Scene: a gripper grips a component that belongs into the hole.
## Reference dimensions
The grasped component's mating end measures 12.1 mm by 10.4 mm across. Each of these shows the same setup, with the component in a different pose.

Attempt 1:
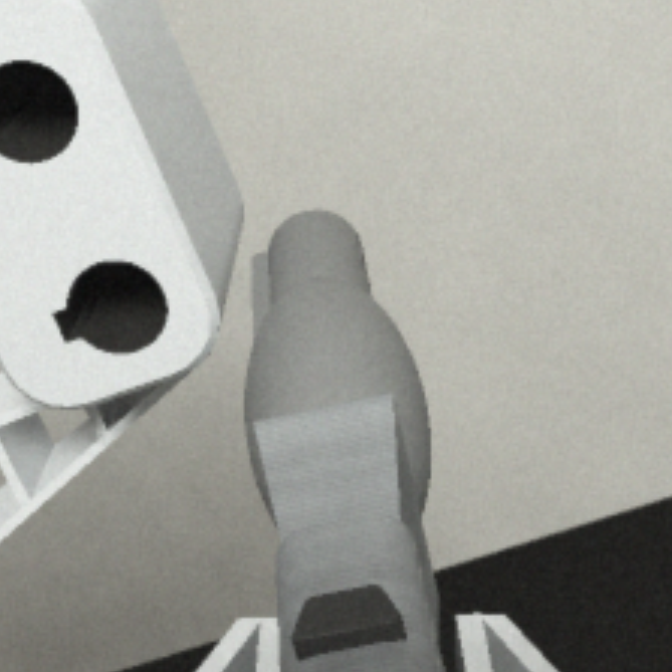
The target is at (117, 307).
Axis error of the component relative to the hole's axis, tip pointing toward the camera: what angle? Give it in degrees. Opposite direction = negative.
1

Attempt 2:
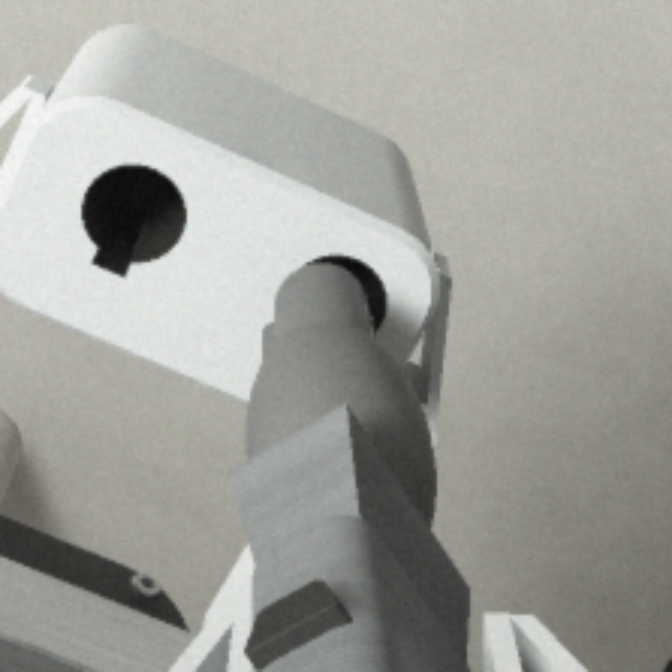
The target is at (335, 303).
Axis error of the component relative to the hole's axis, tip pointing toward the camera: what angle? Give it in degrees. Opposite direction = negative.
-3

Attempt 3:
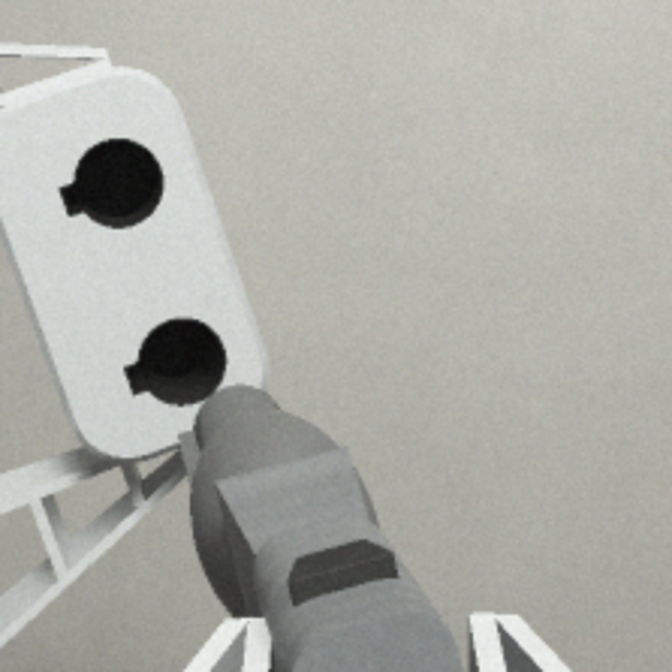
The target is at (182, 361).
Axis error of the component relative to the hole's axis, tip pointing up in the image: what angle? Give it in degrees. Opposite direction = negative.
0

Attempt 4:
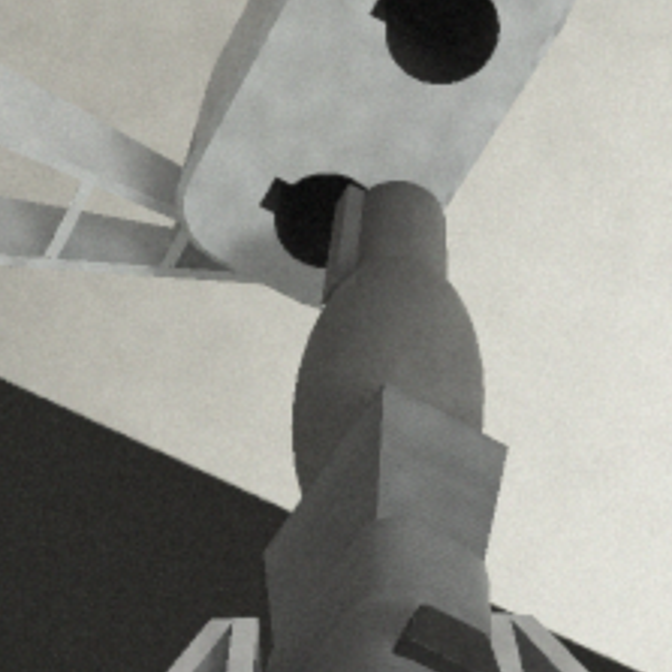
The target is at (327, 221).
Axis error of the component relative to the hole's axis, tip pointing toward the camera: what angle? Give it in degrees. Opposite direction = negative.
0

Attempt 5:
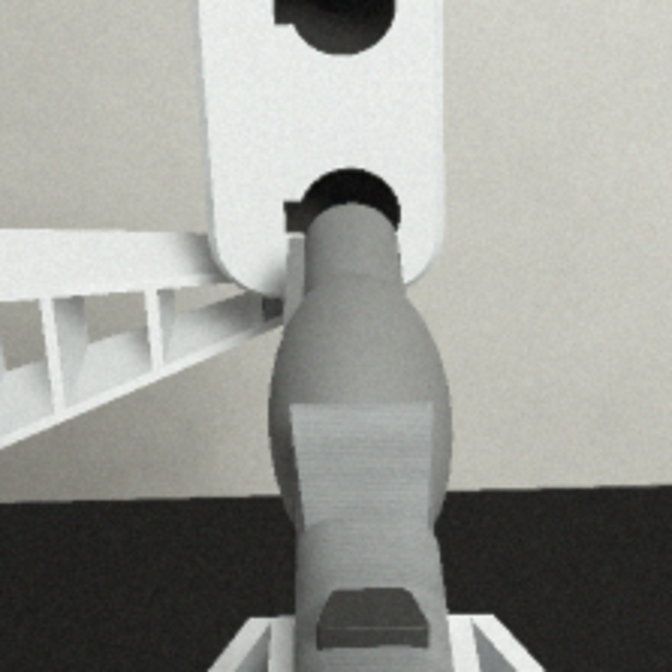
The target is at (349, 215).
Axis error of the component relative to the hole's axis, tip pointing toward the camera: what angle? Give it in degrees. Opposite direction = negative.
0
